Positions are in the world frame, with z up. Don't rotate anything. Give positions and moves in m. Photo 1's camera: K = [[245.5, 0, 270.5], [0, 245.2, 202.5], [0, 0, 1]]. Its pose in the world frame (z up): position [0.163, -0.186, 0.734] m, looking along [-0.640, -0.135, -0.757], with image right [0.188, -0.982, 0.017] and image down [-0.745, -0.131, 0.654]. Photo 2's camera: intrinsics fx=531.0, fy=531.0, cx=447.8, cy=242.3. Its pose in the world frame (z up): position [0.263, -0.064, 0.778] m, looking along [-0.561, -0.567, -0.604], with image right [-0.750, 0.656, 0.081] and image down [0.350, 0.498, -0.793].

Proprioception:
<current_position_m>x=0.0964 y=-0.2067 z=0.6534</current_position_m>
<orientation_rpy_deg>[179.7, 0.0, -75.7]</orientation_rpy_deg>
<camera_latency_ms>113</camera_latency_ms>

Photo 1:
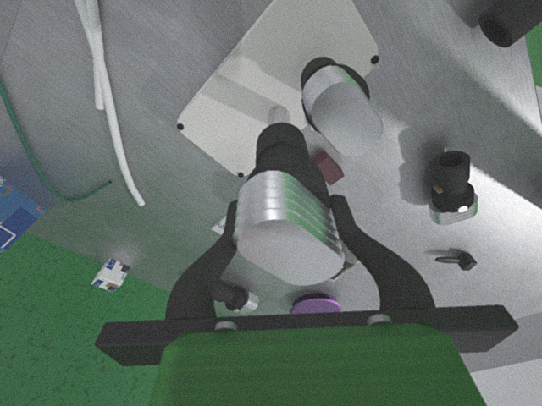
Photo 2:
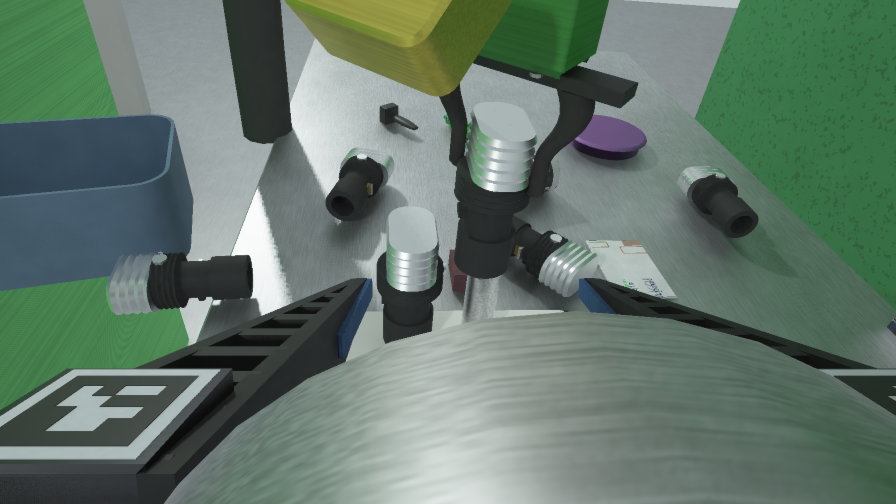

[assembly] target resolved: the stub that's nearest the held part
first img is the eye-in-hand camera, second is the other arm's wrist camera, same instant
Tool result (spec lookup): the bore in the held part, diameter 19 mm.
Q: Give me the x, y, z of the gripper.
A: x=0.0964 y=-0.2067 z=0.6534

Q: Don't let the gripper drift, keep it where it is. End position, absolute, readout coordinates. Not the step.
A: x=0.0964 y=-0.2067 z=0.6534
